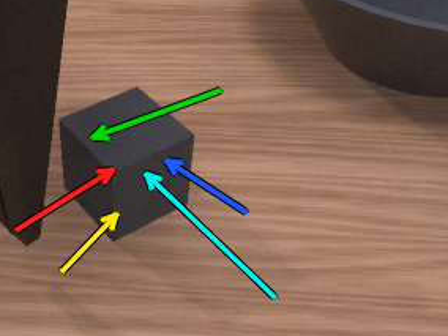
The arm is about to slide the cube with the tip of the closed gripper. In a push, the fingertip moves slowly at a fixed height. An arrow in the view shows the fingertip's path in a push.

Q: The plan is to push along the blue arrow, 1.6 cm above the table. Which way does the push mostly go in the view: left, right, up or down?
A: left

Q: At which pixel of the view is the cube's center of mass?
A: [125, 162]

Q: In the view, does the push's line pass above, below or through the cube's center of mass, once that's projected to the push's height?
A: Above it

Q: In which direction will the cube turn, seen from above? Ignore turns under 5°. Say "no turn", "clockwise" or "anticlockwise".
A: anticlockwise
